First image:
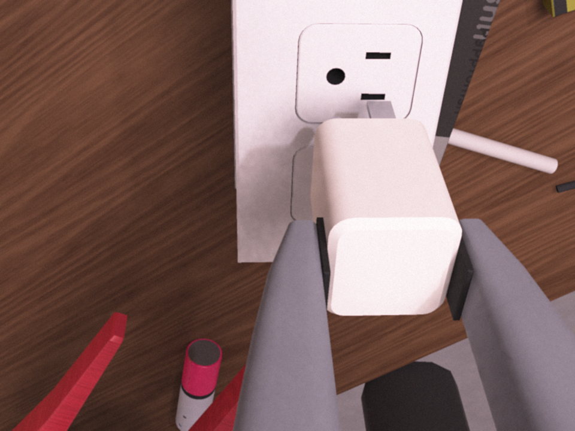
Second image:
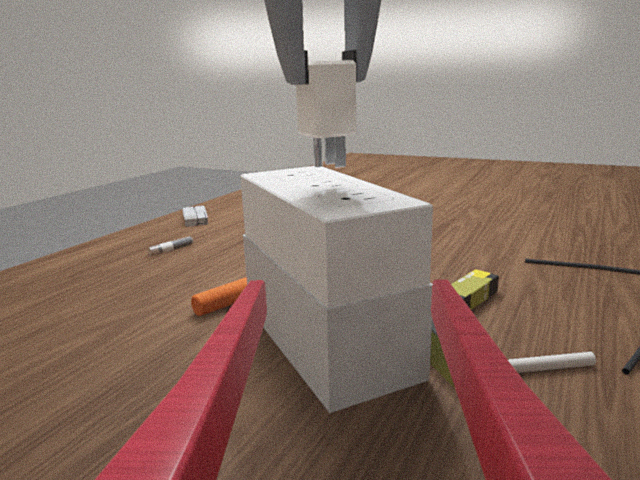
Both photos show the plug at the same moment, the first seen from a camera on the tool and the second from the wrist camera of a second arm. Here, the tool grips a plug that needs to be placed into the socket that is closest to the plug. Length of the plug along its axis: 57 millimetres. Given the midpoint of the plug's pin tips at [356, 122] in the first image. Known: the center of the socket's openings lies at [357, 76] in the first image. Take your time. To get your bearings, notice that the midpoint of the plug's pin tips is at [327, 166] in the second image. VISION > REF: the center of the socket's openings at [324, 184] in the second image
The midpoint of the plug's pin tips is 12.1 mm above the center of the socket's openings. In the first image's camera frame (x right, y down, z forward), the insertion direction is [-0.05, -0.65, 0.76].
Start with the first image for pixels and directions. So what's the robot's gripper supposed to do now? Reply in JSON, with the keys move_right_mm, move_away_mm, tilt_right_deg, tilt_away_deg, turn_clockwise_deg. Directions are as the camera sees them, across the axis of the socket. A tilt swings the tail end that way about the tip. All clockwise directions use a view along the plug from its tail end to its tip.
{"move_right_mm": 3.0, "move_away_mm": -6.6, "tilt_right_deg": 0, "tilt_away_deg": 0, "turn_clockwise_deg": 0}
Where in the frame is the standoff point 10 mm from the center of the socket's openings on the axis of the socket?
[361, 95]
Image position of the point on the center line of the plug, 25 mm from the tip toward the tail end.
[369, 180]
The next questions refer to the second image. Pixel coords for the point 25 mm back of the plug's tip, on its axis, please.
[326, 121]
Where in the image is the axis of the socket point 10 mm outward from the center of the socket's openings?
[323, 167]
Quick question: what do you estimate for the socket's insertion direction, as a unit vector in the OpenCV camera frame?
[0.03, 0.95, 0.31]
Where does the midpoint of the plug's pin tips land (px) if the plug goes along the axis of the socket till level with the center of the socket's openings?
[328, 186]
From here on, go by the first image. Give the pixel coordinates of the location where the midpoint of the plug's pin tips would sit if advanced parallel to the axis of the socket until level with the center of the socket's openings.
[351, 99]
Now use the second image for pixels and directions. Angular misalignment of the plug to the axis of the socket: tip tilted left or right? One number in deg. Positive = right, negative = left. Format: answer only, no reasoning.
0.0
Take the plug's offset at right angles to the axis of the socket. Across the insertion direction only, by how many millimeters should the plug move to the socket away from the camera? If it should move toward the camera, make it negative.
+6.9 mm
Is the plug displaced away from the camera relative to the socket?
No
